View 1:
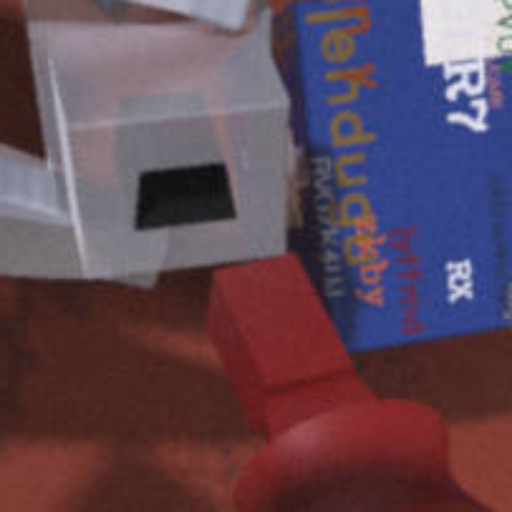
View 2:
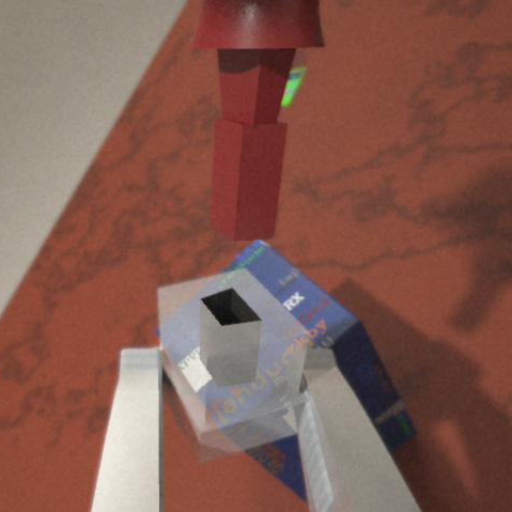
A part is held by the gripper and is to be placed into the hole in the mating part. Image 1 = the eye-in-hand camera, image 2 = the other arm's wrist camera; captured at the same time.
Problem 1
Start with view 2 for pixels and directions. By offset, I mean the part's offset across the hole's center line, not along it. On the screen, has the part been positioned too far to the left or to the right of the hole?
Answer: It has been positioned too far to the right.

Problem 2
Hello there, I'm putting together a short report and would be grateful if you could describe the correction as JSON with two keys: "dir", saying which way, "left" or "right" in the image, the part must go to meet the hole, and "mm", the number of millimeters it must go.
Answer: {"dir": "left", "mm": 1.0}

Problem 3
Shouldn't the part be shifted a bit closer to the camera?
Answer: Yes

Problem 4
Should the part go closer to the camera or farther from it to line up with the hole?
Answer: Closer

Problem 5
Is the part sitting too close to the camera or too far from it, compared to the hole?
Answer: Too far

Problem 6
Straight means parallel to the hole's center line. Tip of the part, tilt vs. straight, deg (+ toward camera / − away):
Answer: 7.9°

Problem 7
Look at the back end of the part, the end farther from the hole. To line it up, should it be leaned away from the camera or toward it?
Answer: Toward it
